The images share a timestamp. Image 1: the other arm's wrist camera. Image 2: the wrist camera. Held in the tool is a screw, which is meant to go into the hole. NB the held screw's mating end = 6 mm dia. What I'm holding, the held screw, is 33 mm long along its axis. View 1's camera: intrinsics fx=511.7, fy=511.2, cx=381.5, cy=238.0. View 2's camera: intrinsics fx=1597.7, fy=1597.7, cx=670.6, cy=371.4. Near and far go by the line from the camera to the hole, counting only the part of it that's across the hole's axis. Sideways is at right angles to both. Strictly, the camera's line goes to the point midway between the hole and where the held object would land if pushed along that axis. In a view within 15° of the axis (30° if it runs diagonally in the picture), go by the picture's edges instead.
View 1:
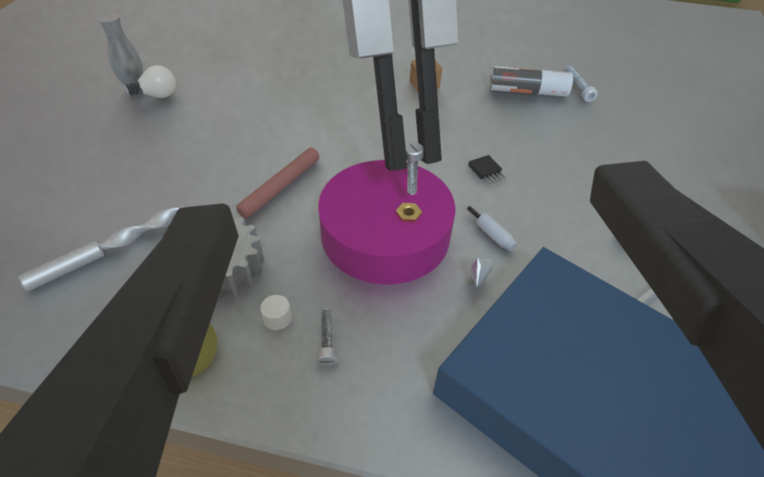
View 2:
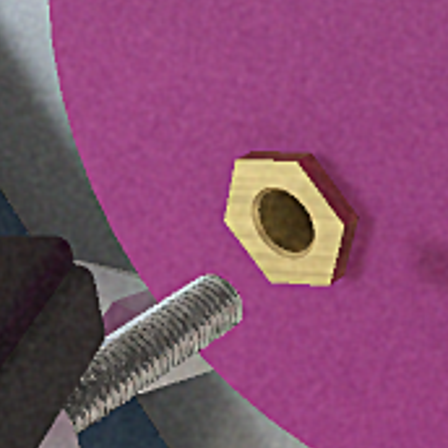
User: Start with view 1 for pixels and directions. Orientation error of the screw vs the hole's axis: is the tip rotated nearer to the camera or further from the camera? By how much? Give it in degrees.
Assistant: Nearer, 2°
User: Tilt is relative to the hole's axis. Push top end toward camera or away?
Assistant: toward
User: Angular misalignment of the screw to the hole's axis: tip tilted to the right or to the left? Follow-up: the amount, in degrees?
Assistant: Right, 2°
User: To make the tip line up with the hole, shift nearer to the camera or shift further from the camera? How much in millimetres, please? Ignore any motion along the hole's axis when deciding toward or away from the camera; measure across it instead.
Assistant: Nearer, 3.2 mm
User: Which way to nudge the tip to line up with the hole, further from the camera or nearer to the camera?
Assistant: Nearer
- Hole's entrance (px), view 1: x=408, y=211
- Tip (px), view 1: x=411, y=191
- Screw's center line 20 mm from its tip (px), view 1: x=412, y=165
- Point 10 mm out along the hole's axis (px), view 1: x=409, y=199
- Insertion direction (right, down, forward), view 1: [-0.03, 0.67, 0.75]
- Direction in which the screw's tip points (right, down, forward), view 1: [0.01, 0.69, 0.72]
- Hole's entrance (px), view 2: x=283, y=223
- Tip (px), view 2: x=220, y=300
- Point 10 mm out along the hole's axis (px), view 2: x=222, y=261
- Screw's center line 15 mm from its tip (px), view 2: x=120, y=366
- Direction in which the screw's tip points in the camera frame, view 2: [0.39, -0.45, 0.80]
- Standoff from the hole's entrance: 14.0 mm
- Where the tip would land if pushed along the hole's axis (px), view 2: x=304, y=244
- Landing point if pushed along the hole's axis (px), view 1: x=410, y=207
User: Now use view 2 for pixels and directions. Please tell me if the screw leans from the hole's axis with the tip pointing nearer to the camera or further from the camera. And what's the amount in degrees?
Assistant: Further, 3°
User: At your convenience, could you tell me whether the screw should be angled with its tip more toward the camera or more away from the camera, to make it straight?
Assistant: Toward
